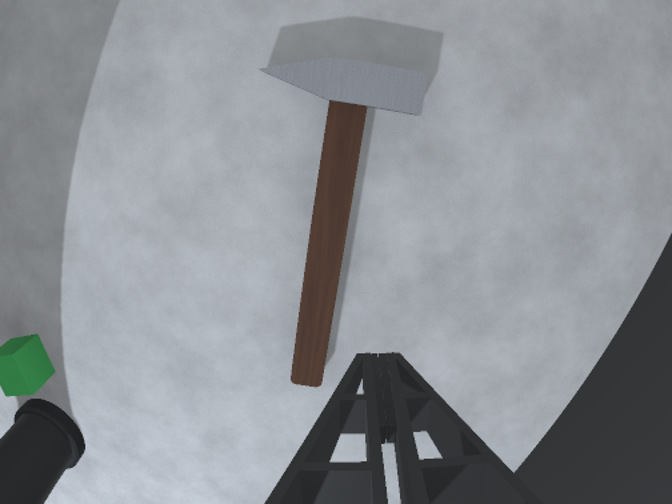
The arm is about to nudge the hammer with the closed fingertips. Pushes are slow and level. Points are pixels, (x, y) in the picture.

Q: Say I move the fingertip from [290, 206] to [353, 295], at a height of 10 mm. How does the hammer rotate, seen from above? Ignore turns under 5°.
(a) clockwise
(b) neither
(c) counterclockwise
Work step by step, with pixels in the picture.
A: In the picture, it goes mostly down.
The center of mass is at [353, 104].
The push's line passes left of the center of mass.
Pushing down, left of the center of mass, turns it counterclockwise.
Answer: c
